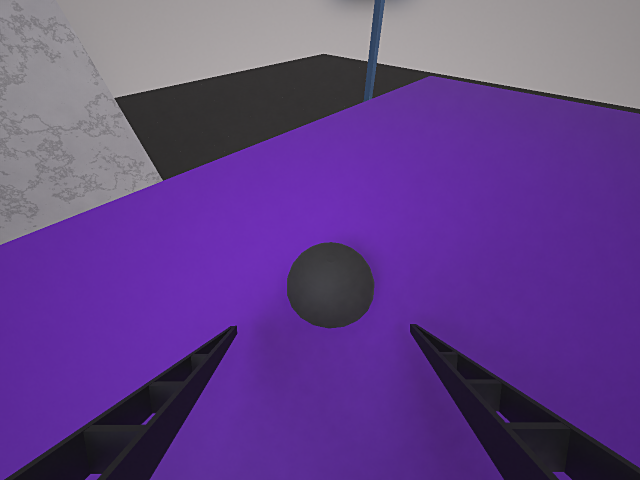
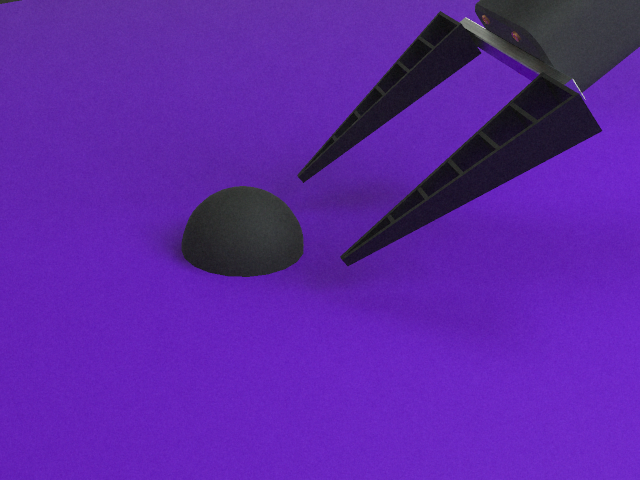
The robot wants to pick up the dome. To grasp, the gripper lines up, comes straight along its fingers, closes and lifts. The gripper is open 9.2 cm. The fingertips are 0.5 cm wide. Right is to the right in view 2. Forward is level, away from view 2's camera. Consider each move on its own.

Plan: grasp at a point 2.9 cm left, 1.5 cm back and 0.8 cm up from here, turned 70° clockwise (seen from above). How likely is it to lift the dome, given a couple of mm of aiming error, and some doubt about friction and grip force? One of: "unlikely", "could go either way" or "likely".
unlikely

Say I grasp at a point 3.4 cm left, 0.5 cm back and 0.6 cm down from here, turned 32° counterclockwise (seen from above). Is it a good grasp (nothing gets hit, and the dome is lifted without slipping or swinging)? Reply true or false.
true

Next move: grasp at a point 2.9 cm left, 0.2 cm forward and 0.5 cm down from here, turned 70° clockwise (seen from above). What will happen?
It's held firmly, and lifts cleanly.

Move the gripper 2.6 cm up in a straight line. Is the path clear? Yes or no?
Yes
